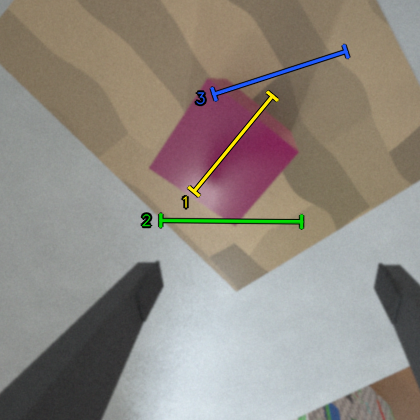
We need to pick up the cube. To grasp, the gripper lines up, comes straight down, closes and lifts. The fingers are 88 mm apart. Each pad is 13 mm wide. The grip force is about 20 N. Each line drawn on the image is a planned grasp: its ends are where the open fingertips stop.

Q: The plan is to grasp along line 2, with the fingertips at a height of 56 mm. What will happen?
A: It slips out as the fingers close.
